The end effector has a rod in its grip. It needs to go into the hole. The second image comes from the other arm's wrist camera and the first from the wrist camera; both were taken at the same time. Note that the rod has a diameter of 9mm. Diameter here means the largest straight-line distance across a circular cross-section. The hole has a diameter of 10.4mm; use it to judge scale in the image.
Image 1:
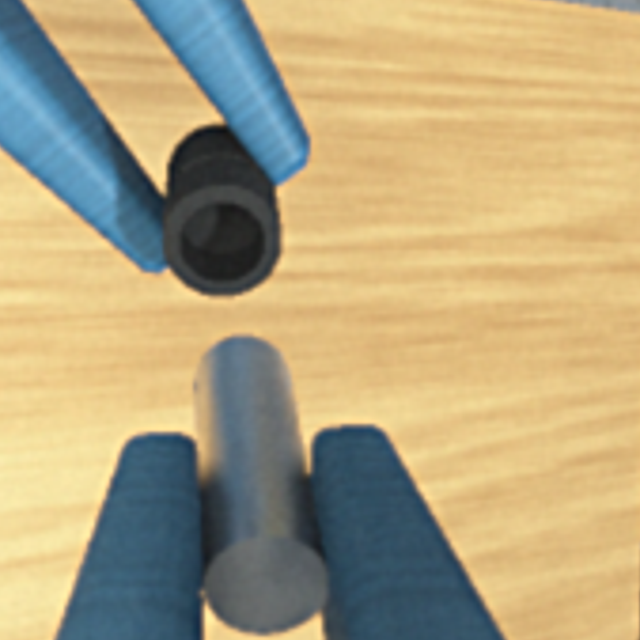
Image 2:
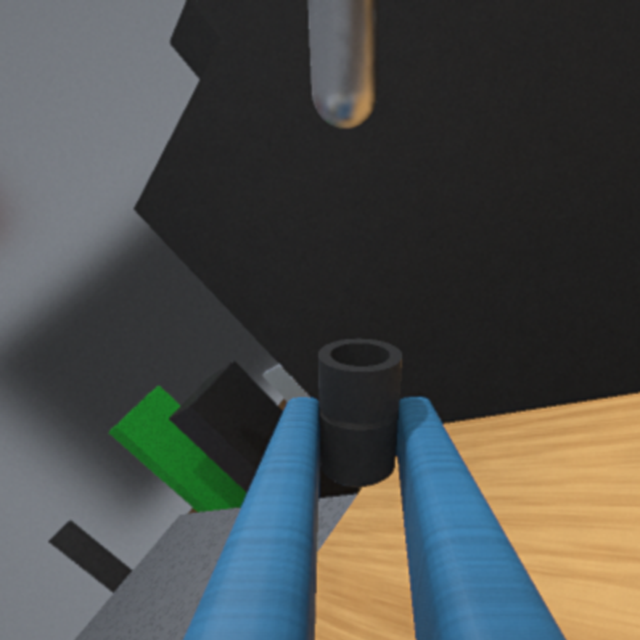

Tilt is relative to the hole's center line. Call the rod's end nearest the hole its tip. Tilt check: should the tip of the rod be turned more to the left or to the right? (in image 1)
right
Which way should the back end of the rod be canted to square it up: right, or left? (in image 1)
It should be canted left.
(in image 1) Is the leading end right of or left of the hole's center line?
right
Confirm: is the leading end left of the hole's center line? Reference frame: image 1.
no
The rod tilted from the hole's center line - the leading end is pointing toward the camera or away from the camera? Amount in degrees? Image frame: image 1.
0°
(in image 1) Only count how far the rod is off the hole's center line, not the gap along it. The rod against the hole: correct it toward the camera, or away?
away
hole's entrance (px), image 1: (222, 242)
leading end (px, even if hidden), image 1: (240, 360)
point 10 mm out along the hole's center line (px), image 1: (223, 278)
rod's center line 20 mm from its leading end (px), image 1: (253, 477)
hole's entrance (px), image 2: (360, 354)
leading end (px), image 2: (345, 128)
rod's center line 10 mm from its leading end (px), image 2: (344, 42)
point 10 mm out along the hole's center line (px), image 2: (361, 297)
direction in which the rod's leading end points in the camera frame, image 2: [0.02, 0.89, 0.45]
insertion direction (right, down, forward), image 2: [0.00, 0.89, 0.46]
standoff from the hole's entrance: 0.0349 m
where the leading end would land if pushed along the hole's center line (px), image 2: (344, 358)
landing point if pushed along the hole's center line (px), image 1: (232, 219)
